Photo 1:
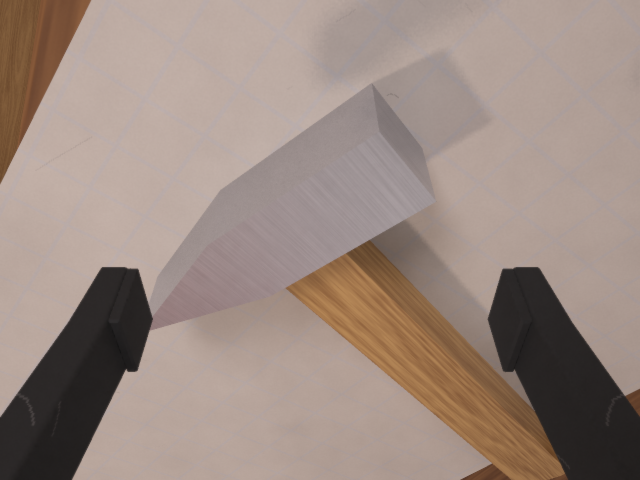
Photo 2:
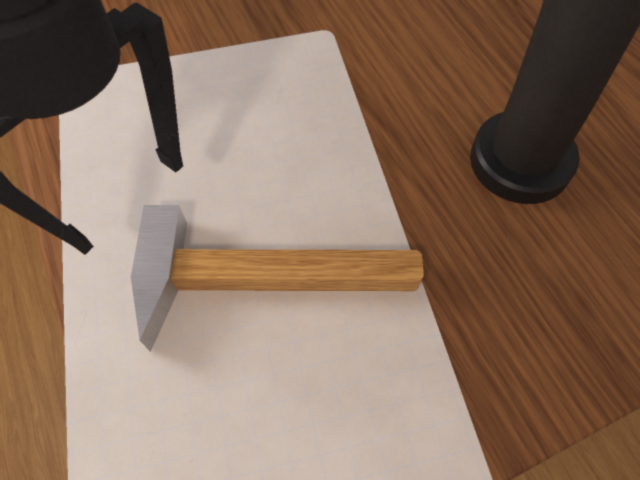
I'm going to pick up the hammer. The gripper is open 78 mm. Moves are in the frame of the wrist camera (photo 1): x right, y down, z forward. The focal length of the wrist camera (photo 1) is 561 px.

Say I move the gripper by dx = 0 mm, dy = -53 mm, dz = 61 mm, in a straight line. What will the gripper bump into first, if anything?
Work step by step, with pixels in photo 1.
Path of the gripper's tip: [320, 293] to [320, 118]
Height above the table: 70 mm to -11 mm
After 70 mm, a finger hits the table at [447, 112].
Answer: The table
